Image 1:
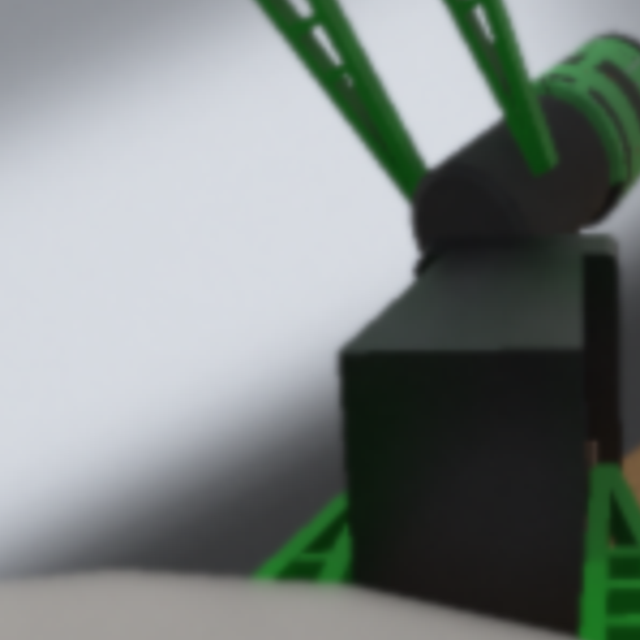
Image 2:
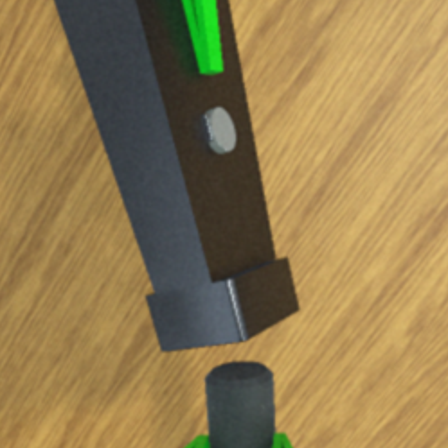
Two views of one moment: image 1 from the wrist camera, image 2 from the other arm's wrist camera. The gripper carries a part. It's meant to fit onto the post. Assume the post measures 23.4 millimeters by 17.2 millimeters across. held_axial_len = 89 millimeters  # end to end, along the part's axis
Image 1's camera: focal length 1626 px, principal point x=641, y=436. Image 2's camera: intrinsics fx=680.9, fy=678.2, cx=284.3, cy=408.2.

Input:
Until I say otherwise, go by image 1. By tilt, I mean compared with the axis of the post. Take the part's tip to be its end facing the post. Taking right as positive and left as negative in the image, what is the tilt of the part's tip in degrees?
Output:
-10°
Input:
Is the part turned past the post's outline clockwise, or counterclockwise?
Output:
clockwise
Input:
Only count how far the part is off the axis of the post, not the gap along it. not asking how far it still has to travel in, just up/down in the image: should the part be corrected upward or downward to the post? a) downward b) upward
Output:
b
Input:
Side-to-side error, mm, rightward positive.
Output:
10 mm
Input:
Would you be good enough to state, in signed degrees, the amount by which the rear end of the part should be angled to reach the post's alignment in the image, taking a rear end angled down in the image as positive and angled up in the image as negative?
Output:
+5°
